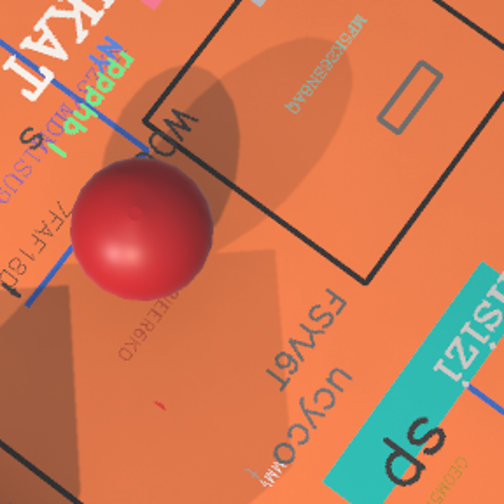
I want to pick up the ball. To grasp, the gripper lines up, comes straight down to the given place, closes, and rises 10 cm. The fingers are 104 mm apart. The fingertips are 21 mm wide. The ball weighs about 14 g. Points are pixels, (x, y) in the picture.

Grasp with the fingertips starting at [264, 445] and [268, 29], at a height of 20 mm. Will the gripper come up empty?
Yes.
